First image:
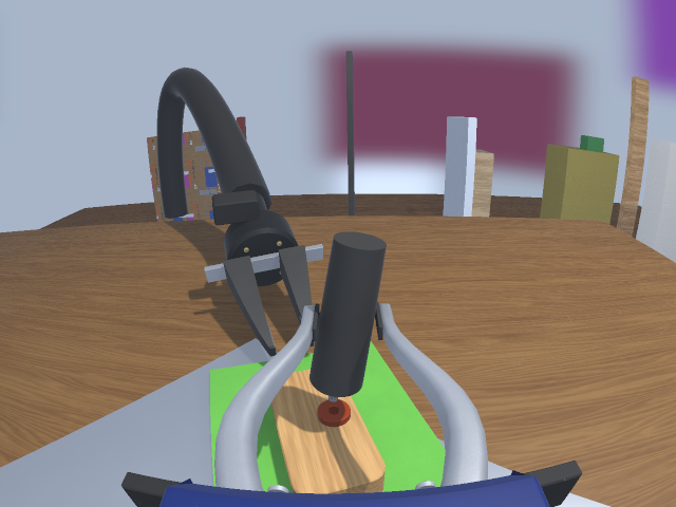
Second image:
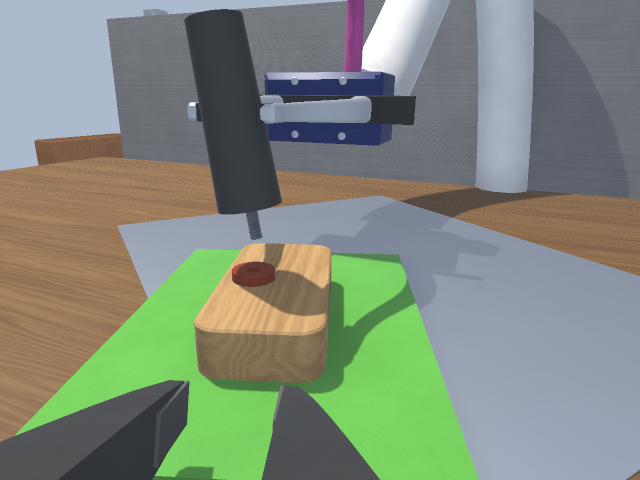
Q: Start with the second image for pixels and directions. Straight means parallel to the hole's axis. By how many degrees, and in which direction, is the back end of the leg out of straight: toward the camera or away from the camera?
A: 4.0°, away from the camera
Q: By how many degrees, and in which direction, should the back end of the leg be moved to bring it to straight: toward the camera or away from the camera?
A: 4.0°, toward the camera
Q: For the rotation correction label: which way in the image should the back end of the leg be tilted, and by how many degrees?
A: Right, 8.7°
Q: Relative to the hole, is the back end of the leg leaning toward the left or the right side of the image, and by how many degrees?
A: Toward the left side, 8.7 degrees
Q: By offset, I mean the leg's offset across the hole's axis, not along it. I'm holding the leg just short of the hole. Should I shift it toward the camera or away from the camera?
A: I should shift it toward the camera.
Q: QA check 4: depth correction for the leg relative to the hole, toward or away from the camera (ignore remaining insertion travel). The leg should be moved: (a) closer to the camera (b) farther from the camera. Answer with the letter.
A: a
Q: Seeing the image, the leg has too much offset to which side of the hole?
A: The right
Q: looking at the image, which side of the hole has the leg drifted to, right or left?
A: right
